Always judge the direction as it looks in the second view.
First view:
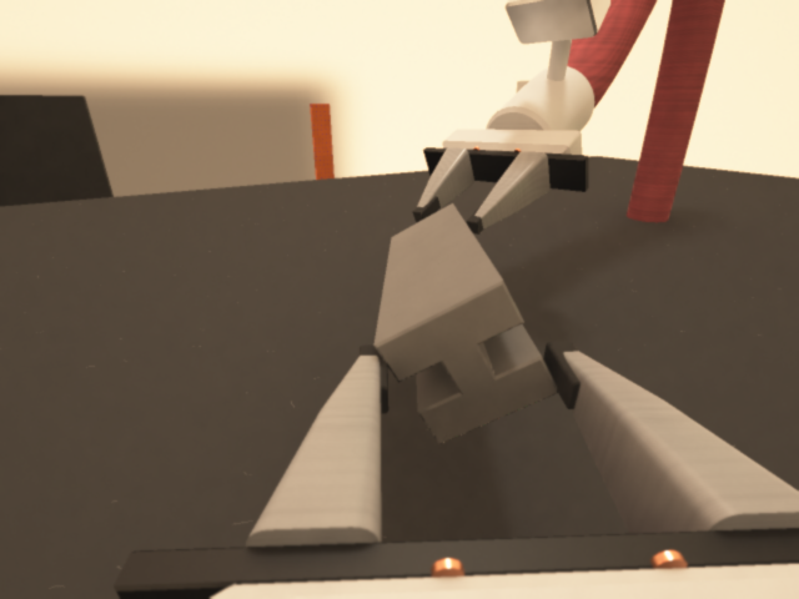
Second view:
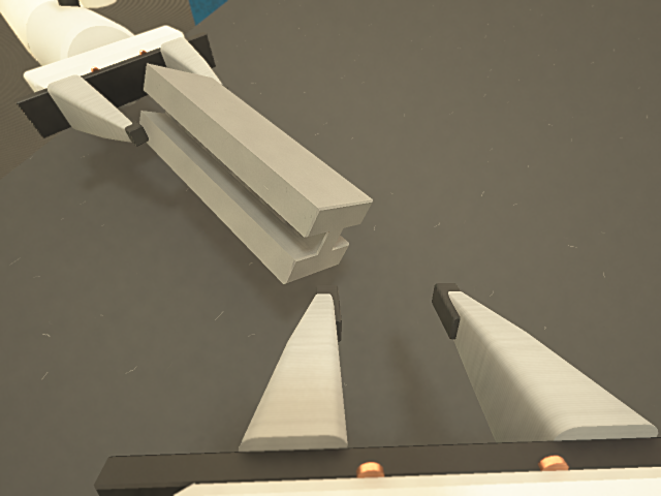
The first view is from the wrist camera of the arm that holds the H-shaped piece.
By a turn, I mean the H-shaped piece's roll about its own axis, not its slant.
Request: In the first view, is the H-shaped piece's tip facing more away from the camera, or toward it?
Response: away
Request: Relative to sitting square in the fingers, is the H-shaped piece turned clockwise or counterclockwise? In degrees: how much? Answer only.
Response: clockwise, 29.5°
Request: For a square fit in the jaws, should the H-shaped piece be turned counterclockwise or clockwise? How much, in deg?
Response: counterclockwise, 29.5°
